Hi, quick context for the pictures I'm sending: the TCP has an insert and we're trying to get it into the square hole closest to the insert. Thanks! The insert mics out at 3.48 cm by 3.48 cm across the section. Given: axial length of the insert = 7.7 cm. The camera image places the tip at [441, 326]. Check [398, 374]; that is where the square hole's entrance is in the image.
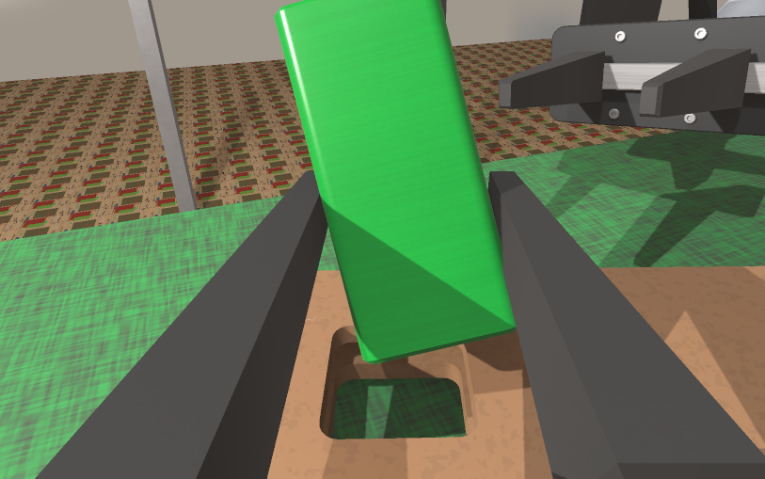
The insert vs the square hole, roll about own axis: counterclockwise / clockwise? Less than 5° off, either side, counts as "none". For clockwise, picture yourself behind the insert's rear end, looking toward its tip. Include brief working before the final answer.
Across its tip, its midline runs from [377, 341] to [507, 311]
Matched to the square hole, that would run from [377, 342] to [507, 310]
So it's rolled about 1° clockwise
Answer: none

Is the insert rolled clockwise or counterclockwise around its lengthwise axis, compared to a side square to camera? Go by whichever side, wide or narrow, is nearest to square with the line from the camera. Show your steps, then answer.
Across its tip, its midline runs from [377, 341] to [507, 311]
Square to the camera, that would run from [376, 343] to [506, 310]
So it's rolled about 4° clockwise
Answer: Clockwise

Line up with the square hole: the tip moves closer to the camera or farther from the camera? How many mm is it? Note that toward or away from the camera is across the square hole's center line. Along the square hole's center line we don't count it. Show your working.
Tip at [441, 326], square hole at [398, 374]
Gap along the axis ≈ 19.6 mm
Pushed straight in, it lands at [439, 384]
Its miss has a component of 8.5 px closer to the camera
Scale that way ≈ 2.98 px/mm
Offset = 8.5 / 2.98 = 2.9 mm
Answer: Farther, 2.9 mm

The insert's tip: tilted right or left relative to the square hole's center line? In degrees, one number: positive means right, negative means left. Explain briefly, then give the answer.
Tip at [441, 326]
50 mm back along its center line: [390, 125]
If it were straight, that would be at [450, 131]
The difference has a component of 60.6 px left
At about 4.61 px/mm, that's 60.6 / 4.61 = 13.1 mm
Its rear end leans asin(13.1 / 50) = 15° that way, so its tip points right
Answer: 15

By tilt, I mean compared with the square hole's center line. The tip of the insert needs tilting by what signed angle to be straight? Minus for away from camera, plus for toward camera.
-27°

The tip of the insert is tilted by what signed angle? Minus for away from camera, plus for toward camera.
+27°

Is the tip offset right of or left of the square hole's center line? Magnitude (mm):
Right, 10.7 mm

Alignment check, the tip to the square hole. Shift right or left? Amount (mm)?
Left, 10.7 mm

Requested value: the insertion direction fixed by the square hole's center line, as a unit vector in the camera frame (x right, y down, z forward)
[0.00, 0.88, 0.48]

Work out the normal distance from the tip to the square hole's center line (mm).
11.1 mm

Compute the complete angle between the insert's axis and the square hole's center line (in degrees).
30°
